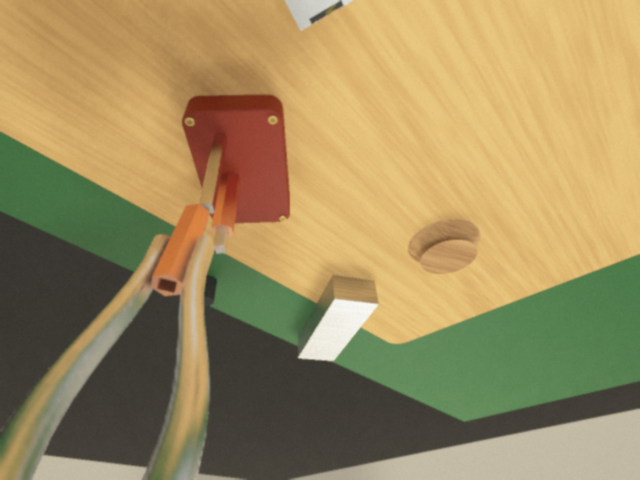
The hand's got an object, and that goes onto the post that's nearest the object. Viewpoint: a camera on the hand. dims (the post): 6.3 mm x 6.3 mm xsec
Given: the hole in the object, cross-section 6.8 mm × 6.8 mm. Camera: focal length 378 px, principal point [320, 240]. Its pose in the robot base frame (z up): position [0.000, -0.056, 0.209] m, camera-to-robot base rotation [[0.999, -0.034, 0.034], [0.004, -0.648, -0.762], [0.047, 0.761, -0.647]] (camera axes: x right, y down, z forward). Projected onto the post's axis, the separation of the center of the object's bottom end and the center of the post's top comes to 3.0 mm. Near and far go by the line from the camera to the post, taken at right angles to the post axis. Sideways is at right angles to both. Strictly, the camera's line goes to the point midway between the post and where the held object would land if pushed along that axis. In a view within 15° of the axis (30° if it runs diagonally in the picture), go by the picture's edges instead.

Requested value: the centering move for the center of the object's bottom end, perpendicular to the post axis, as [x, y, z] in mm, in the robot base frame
[3.7, -0.8, 0.0]
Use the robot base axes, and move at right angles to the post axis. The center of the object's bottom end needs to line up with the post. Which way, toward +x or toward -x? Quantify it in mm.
+x, 4 mm
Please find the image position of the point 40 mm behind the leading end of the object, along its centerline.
[171, 274]
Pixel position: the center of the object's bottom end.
[197, 213]
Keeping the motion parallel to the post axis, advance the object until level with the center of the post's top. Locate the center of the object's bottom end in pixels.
[198, 209]
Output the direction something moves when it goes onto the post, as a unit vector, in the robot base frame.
[0.00, 0.00, -1.00]
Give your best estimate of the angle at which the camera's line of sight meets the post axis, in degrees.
46 degrees
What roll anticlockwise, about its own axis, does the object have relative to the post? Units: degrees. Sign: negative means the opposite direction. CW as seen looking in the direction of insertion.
-21
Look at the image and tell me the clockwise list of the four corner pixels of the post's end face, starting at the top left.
[199, 206], [210, 206], [212, 213], [202, 214]
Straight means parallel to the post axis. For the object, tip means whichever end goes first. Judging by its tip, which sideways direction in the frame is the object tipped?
Right
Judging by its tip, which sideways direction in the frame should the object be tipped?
Left
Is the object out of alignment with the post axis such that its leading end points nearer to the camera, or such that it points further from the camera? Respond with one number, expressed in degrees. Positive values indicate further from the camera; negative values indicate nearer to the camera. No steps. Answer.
8
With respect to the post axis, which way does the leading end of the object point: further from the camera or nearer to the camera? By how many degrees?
further, 8 degrees
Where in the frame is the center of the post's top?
[206, 210]
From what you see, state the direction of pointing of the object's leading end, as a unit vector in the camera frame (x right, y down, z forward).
[0.00, -0.64, 0.76]
